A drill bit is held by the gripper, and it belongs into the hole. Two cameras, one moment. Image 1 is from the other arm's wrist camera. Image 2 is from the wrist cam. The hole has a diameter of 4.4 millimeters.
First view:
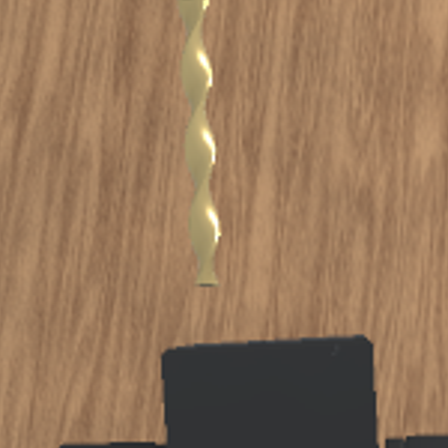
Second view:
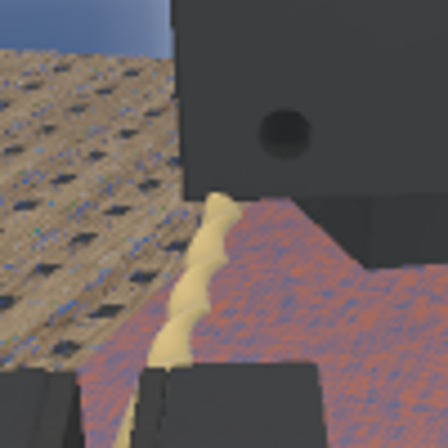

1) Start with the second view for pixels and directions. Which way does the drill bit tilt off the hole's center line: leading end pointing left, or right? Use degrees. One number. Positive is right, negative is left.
6
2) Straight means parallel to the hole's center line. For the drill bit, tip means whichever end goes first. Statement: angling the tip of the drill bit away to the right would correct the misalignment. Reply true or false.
false
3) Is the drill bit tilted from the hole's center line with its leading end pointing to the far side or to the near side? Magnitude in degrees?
1 deg to the near side
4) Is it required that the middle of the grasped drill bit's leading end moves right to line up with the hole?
yes
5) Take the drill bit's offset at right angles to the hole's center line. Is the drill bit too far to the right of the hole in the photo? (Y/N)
N
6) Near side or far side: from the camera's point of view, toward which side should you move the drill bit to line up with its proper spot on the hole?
Near side
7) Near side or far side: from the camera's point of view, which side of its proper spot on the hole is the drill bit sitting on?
Far side
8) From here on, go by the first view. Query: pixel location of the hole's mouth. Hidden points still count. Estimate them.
(242, 342)
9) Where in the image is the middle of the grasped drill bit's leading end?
(207, 285)
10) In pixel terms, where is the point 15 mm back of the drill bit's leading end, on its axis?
(199, 134)
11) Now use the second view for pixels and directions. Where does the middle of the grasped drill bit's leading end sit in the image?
(226, 206)
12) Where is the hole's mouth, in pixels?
(285, 134)
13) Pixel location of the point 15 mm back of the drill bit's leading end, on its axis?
(194, 294)
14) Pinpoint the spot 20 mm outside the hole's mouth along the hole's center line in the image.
(280, 245)
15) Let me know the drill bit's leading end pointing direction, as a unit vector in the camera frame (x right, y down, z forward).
[0.10, -0.45, 0.89]
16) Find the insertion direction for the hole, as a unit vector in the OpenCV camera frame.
[-0.01, -0.45, 0.89]
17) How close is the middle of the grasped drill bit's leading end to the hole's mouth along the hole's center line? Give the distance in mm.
6 mm
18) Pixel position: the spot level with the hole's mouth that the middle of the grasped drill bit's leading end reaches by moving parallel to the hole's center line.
(229, 175)
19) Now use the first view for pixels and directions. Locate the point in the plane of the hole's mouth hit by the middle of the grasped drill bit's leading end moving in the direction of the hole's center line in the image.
(210, 343)
